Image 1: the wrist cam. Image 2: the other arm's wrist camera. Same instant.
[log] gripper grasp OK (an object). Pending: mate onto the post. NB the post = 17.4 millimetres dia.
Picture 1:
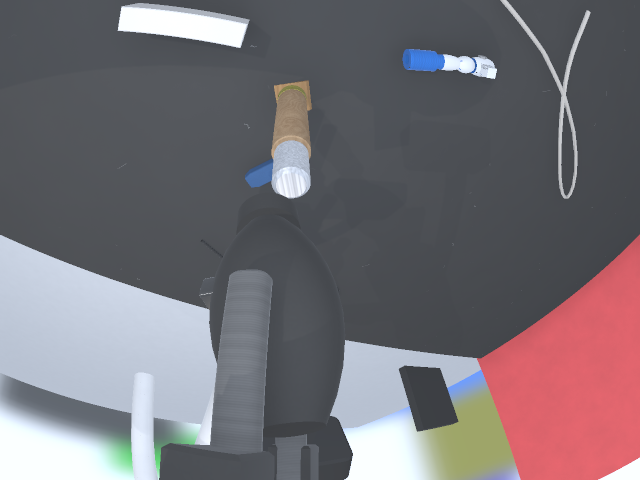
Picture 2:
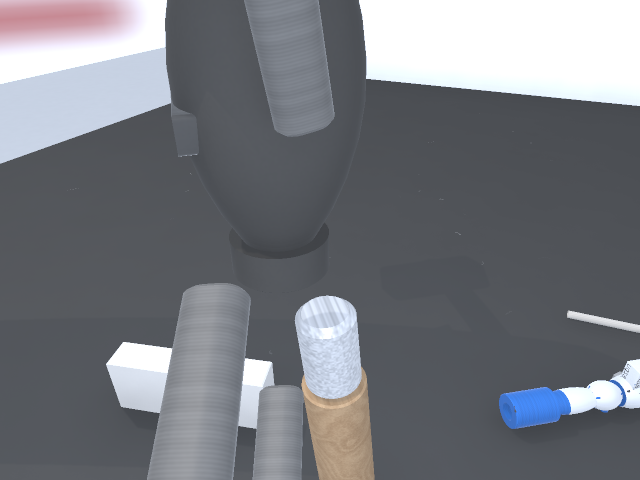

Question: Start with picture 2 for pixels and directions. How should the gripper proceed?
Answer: Tilt the object's tail end 5.6° to the left and 2.2° nearer to the camera, pivoting on its leading end. Shift the object 9.4 mm to the right and 1.4 mm further from the camera. Then guide it straight on.

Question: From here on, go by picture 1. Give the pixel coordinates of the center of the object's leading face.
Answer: (267, 217)

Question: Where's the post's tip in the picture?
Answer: (291, 185)

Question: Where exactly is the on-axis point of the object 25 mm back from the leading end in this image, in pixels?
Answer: (271, 263)

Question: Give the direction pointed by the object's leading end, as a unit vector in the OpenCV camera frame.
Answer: [-0.17, -0.69, 0.71]

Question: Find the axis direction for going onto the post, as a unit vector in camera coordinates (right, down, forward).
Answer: [-0.07, -0.72, 0.69]

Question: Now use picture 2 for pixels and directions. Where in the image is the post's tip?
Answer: (324, 311)

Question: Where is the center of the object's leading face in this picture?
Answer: (281, 265)

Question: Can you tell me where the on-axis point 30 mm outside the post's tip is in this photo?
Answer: (312, 218)

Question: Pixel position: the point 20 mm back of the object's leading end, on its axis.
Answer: (276, 192)

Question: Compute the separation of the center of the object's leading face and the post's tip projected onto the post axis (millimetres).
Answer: 18.7

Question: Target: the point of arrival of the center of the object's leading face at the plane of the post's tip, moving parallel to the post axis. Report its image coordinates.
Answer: (291, 320)

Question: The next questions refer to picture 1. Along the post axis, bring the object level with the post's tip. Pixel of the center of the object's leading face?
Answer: (269, 188)

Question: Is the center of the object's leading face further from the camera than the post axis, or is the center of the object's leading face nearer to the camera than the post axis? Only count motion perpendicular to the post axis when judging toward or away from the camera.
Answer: further

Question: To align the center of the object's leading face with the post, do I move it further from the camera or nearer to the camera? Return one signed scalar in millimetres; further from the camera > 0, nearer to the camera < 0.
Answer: -2.1
